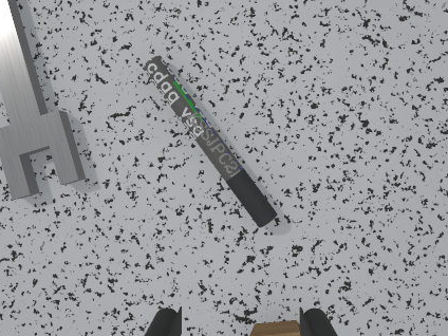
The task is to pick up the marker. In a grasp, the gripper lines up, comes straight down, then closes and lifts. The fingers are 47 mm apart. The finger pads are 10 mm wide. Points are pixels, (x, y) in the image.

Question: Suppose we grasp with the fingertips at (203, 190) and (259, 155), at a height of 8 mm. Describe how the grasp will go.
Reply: It's held firmly, and lifts cleanly.
